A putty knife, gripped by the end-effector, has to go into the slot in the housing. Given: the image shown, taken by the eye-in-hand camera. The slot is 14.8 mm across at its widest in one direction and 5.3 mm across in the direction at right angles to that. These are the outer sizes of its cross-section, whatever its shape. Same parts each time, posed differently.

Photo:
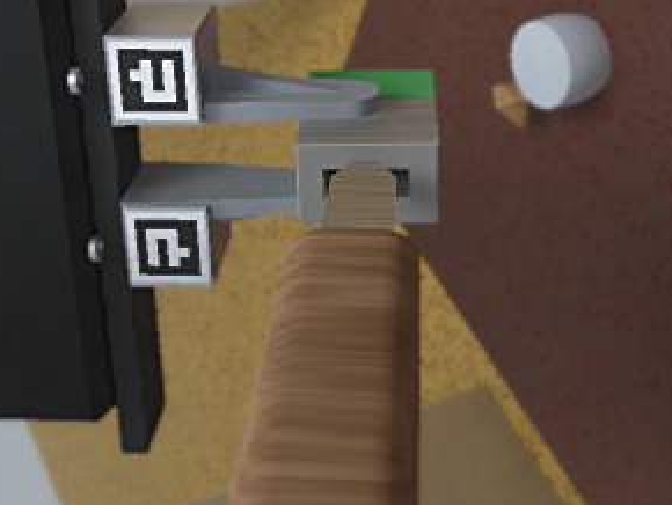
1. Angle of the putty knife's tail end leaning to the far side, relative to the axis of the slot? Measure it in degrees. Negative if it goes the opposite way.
0.1
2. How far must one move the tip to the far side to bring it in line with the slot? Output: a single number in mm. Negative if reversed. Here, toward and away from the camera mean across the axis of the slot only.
5.1
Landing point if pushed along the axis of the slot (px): (366, 158)

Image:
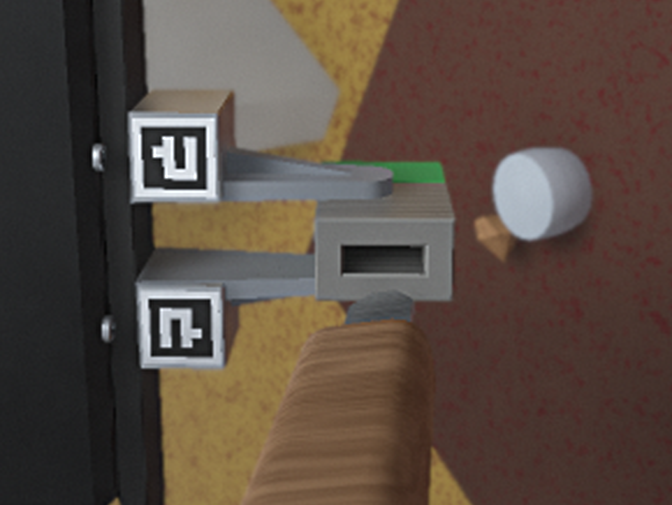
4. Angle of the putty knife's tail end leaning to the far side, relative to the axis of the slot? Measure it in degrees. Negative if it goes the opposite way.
-5.7
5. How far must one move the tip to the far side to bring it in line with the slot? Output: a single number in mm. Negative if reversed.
-5.5
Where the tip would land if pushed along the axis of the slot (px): (383, 289)

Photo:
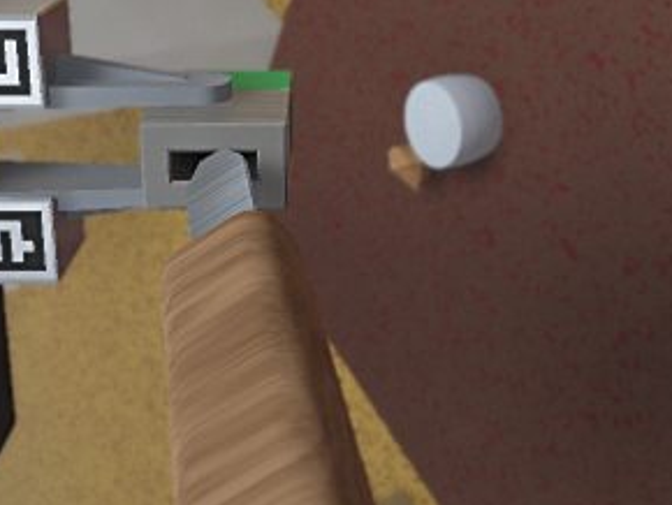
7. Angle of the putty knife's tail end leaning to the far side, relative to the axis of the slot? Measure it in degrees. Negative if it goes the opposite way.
4.0
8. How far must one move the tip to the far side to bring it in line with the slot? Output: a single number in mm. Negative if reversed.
2.2
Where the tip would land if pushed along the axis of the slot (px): (213, 154)

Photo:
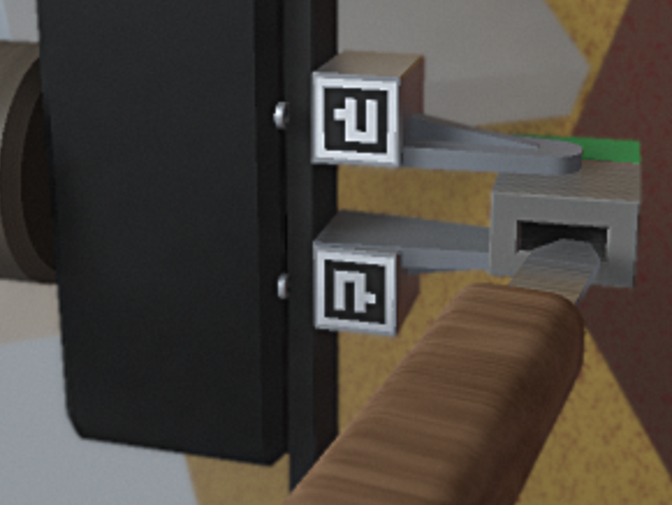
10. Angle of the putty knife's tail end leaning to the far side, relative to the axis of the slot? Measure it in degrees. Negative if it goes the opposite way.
0.9
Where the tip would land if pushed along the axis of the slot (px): (576, 241)

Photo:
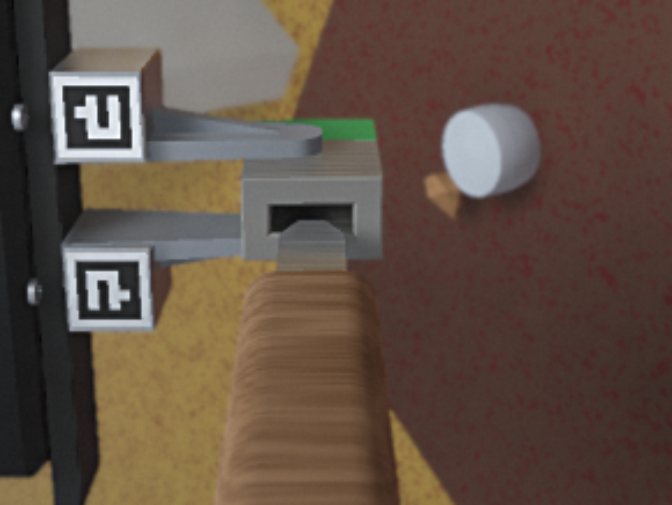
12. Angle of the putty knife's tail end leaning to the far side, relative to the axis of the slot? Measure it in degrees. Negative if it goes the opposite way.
0.0
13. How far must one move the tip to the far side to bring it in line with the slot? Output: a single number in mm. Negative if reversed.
0.0
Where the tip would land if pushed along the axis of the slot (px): (312, 220)

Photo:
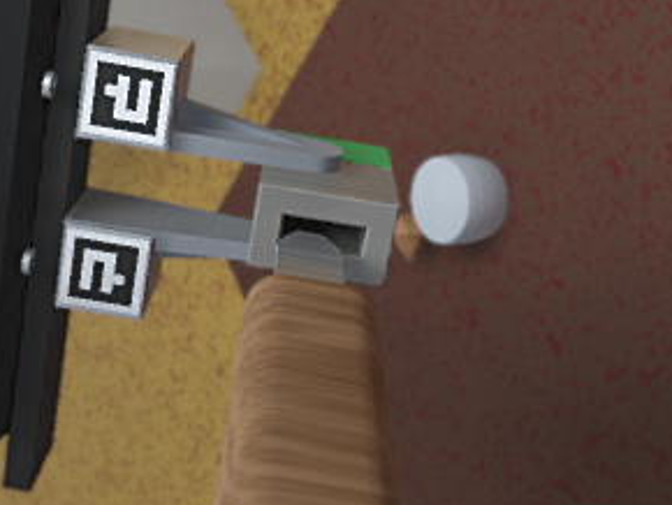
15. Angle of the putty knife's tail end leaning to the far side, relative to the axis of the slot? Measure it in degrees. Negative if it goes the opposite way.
0.0
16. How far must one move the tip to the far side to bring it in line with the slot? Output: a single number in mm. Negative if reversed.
0.4
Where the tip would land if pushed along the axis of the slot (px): (309, 234)

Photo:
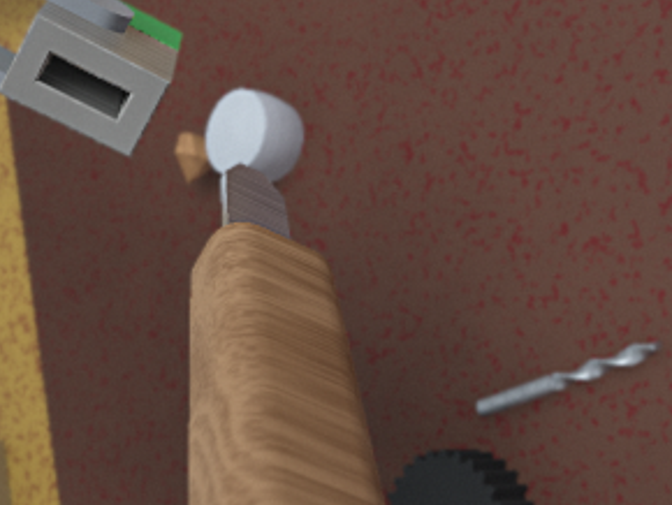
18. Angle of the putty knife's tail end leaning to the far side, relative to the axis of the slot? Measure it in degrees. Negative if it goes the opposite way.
3.4
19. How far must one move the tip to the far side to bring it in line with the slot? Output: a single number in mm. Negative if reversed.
-6.9
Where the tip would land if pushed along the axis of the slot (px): (250, 160)

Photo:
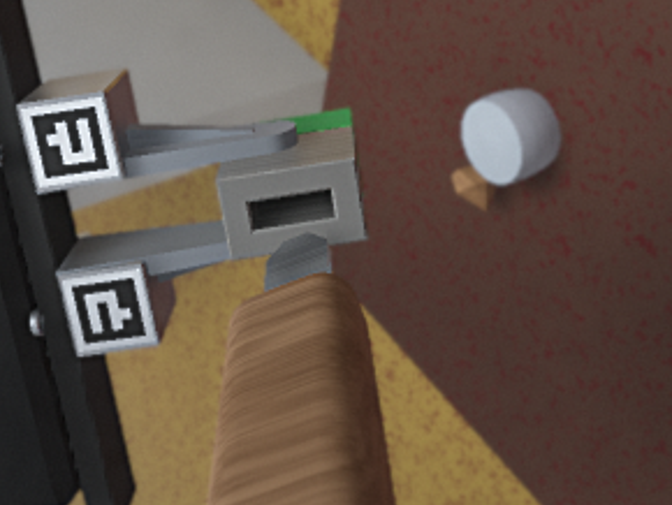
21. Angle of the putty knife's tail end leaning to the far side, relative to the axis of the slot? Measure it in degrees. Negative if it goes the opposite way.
-0.3
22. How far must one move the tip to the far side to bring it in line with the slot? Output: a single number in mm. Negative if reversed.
-4.4
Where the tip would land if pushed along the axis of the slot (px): (297, 234)
